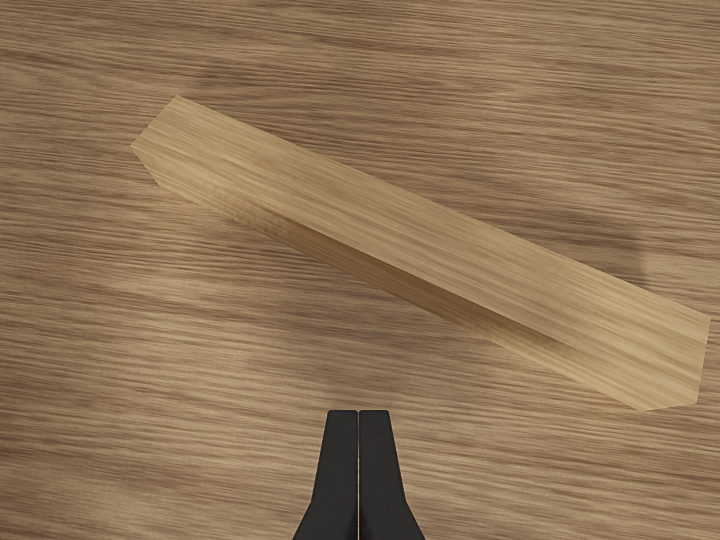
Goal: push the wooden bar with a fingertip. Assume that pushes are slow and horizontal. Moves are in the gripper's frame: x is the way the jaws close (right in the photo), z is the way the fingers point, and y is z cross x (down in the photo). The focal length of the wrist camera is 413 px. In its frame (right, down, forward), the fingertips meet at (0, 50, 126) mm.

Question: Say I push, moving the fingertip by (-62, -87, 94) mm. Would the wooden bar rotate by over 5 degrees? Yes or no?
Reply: Yes

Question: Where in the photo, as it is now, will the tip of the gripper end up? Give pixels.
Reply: (213, 113)

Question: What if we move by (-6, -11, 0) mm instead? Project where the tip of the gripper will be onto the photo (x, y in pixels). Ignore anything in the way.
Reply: (336, 405)

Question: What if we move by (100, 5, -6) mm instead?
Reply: (696, 461)
